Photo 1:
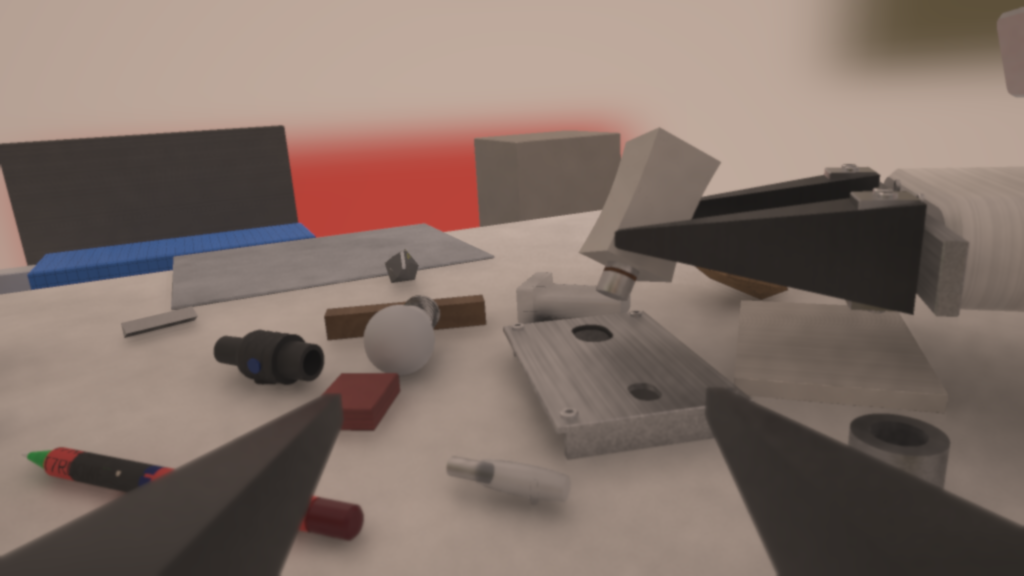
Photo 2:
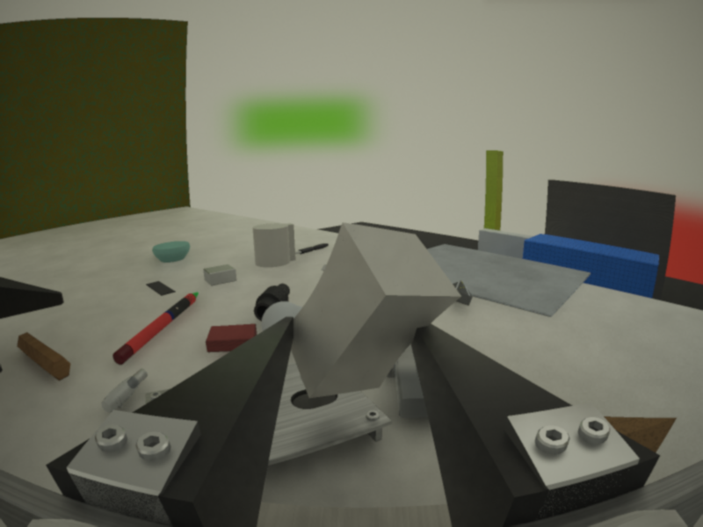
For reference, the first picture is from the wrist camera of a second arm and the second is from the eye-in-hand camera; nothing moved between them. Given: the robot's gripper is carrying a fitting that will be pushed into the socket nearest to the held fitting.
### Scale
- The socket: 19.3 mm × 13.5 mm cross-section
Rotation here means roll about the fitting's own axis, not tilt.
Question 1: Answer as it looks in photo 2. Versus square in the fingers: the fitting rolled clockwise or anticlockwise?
Anticlockwise

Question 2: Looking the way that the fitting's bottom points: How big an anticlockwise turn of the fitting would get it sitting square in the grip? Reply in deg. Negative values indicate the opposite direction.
-25
